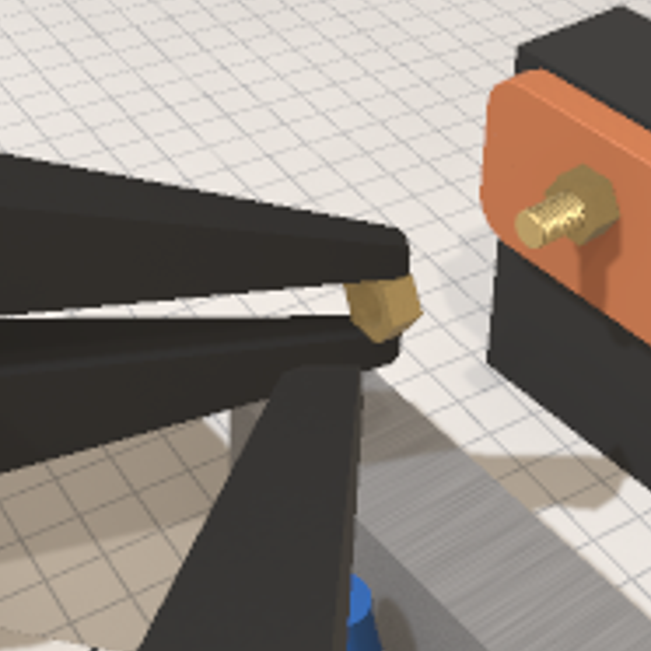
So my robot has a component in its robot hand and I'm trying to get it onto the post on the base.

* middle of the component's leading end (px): x=397, y=291
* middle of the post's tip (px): x=528, y=230
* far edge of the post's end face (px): x=517, y=235
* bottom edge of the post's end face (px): x=537, y=248
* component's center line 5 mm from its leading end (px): x=375, y=301
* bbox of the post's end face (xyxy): [514, 212, 542, 249]
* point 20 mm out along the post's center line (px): x=449, y=269
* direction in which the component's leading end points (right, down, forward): [0.75, -0.30, 0.59]
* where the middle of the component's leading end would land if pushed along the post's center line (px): x=525, y=228

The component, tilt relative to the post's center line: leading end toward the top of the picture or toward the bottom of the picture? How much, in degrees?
down, 1.4 degrees

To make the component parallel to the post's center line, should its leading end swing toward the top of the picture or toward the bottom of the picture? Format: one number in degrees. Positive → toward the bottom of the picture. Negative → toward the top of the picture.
-1.4
